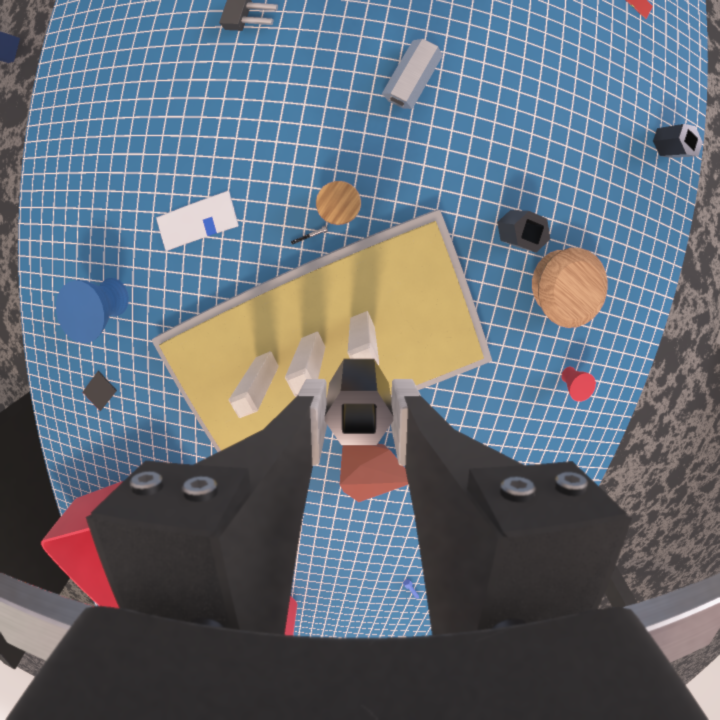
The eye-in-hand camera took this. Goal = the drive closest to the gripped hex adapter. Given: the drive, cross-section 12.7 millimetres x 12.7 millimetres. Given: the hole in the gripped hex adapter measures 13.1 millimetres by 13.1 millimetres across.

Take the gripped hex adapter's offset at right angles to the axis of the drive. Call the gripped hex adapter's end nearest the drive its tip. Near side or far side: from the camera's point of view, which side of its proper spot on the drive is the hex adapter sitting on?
Far side
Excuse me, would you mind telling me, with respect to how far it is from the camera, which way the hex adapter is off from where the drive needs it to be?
Too far from the camera
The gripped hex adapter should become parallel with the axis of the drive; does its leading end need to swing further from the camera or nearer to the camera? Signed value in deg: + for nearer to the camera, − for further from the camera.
0
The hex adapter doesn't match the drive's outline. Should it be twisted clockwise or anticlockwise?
anticlockwise
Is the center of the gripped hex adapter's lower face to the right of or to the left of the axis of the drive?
left
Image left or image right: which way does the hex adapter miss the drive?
Image left
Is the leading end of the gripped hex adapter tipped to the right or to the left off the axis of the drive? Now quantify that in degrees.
0 degrees
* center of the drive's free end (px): (363, 359)
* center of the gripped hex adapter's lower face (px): (359, 382)
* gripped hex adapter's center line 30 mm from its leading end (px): (359, 414)
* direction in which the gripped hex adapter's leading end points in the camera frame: [0.01, -0.35, 0.94]
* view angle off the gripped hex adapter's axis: 24 degrees
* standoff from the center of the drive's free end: 23.4 mm
